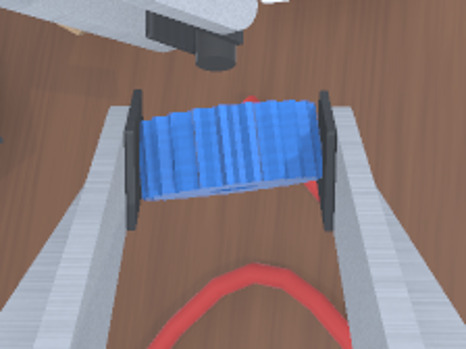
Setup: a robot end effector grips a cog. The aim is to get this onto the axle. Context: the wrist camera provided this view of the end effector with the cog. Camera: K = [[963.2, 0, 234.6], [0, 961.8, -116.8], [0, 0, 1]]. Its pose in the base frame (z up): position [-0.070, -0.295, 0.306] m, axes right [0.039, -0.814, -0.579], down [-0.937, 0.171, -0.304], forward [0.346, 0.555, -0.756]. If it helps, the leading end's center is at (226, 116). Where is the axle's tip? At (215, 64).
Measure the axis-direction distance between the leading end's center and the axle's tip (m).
0.009 m
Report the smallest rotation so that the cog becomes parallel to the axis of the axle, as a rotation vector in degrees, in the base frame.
[-2, 14, 2]
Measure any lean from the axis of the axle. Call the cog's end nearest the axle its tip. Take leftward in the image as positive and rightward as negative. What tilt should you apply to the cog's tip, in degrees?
-7°
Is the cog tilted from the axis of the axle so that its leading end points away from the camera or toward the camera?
Toward
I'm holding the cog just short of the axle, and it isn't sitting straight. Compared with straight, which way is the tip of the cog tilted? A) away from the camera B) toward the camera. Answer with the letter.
B
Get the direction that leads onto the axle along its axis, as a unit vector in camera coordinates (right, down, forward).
[0.00, -0.84, 0.54]
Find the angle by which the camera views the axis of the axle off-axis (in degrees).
68 deg
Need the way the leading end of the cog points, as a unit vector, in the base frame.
[0.99, 0.13, 0.09]
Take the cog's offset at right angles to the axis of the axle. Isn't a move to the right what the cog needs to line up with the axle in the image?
No
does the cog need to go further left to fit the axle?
yes
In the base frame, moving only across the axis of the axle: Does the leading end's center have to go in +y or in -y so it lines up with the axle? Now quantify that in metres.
+y, 0.002 m
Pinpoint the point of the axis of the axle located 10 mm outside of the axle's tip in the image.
(215, 120)
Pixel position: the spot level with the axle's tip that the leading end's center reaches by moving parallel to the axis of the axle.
(226, 64)
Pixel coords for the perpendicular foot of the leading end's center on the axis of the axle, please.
(215, 116)
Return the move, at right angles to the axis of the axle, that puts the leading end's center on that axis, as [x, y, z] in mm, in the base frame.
[-0.1, 1.5, 1.1]
